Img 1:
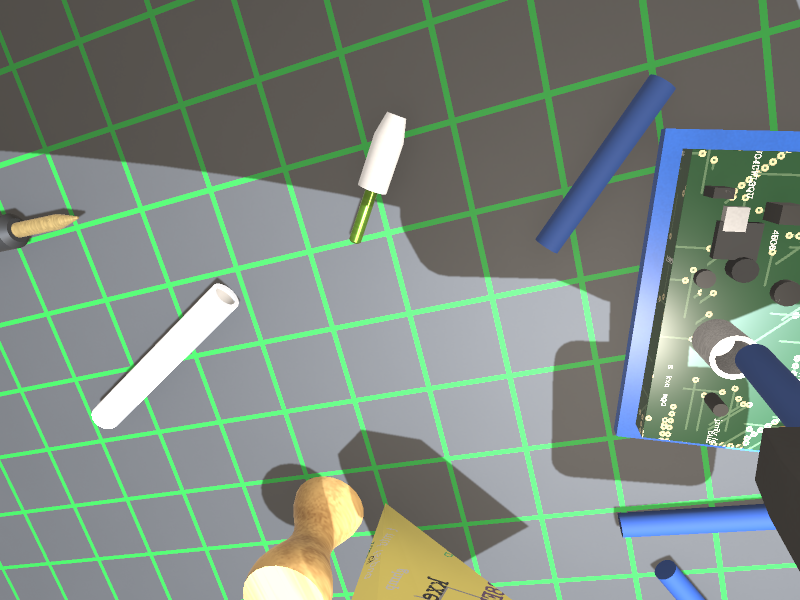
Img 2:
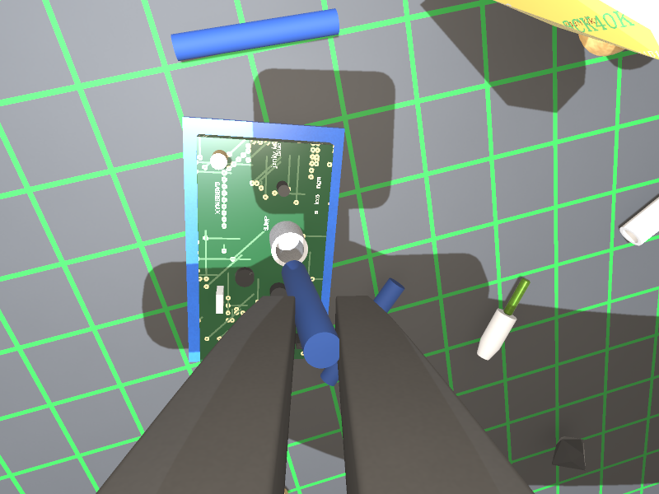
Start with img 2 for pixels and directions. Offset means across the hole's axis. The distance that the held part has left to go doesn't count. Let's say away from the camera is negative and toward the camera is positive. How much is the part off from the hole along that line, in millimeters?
-4 mm
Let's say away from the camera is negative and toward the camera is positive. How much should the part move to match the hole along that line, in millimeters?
+4 mm
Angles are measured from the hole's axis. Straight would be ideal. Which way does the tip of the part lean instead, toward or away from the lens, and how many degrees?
Away from the lens, 6°
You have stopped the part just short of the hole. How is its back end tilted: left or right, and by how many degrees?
Right, 2°
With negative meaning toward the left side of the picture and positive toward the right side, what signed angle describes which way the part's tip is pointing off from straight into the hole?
-2°
